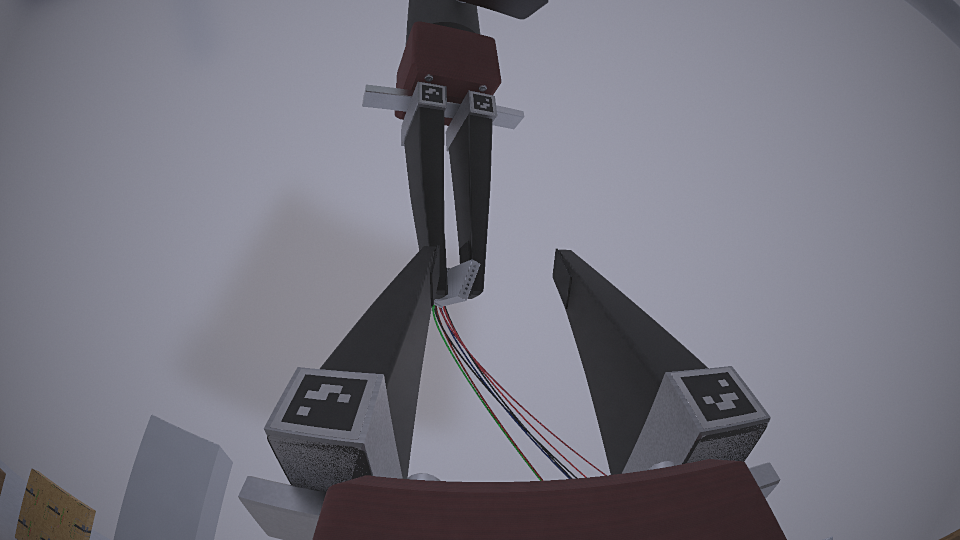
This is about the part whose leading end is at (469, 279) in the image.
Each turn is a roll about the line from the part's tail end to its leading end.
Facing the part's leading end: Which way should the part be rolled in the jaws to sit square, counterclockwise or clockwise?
Counterclockwise
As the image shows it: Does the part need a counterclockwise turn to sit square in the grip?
Yes
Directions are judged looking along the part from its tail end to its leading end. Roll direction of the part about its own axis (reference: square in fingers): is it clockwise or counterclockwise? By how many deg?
Counterclockwise, 26°
